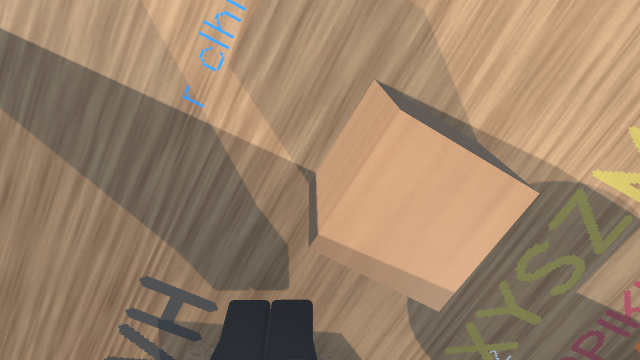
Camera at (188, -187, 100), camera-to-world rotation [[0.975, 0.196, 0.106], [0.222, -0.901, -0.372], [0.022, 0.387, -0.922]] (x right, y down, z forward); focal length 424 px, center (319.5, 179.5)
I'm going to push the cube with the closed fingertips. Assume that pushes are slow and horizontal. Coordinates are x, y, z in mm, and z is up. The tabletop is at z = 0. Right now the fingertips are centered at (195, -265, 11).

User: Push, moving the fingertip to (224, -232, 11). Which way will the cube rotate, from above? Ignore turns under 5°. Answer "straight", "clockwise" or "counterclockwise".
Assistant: counterclockwise
